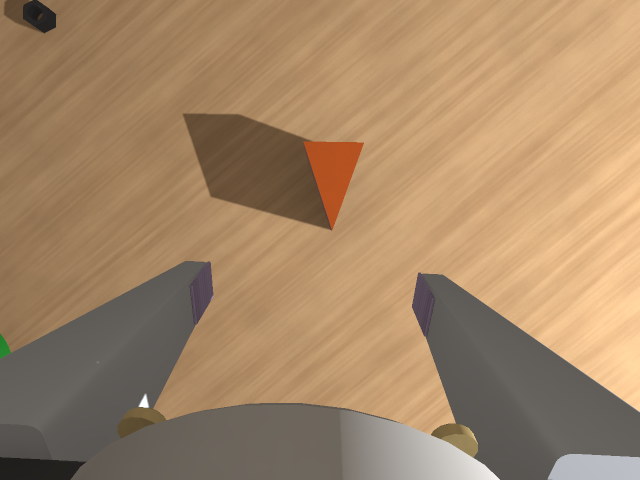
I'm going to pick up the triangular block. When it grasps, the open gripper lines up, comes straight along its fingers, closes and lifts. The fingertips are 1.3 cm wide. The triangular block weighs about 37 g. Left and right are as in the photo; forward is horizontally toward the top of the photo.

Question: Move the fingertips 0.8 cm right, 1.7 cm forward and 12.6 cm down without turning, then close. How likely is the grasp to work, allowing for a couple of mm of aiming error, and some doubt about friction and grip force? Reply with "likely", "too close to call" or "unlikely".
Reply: likely

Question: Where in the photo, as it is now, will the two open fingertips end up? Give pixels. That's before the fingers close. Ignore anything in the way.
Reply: [280, 227] and [375, 232]

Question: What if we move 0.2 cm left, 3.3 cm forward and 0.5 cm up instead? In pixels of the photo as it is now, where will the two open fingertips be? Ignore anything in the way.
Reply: [197, 178] and [412, 189]

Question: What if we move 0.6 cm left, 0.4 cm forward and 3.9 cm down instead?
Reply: [227, 256] and [377, 264]

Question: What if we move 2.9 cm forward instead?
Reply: [211, 192] and [415, 203]

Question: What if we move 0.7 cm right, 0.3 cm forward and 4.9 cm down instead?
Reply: [259, 255] and [399, 263]
